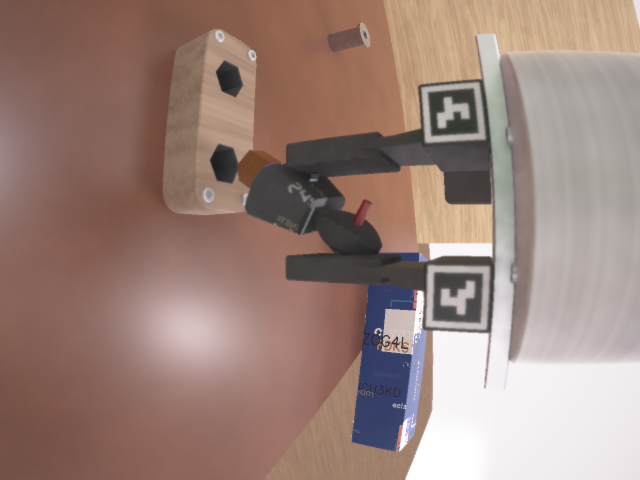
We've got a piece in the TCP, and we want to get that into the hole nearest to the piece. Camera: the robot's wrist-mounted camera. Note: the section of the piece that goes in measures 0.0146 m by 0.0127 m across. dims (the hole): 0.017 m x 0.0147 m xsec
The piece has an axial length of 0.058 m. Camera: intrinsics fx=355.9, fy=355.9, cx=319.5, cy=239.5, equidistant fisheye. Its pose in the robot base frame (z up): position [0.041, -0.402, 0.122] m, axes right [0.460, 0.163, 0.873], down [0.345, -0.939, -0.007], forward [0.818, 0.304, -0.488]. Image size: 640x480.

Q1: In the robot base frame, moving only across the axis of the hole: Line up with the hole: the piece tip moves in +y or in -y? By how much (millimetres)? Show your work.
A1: Move down in the image ≈ -2.2 mm, along [0.60, -0.80, 0.00]
Move away from the camera ≈ 2.1 mm, along [0.80, 0.60, 0.00]
y: -2.2 × -0.8 + 2.1 × 0.6 = 3.0 mm
Answer: 3.0 mm +y
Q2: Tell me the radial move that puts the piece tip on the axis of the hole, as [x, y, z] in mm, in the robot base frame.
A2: [0.4, 3.0, 0.0]
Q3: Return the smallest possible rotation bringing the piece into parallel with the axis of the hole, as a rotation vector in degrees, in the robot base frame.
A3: [-31, -14, 0]
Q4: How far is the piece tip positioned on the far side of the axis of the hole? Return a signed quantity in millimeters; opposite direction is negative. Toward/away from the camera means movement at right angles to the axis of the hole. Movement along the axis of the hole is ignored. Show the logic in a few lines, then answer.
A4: Tip at (250, 164), hole at (225, 163)
Gap along the axis ≈ 14.5 mm
Pushed straight in, it lands at (222, 169)
Its miss has a component of 3.5 px toward the camera
Scale that way ≈ 1.7 px/mm
Offset = 3.5 / 1.7 = 2.1 mm
Answer: -2.1
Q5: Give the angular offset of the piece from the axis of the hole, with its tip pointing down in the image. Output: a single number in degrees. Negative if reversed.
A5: -33
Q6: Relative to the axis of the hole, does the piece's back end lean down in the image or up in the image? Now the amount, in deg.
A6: 33° down
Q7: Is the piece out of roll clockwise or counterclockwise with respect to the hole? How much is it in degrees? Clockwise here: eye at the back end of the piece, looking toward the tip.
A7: 10° counterclockwise
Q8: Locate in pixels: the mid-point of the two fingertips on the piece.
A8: (304, 213)
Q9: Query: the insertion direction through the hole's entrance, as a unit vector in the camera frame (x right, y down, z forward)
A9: [-0.87, 0.01, 0.49]
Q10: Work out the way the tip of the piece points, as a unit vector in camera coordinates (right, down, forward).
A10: [-0.75, -0.55, 0.37]
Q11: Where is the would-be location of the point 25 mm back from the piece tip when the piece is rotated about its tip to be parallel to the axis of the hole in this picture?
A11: (306, 155)
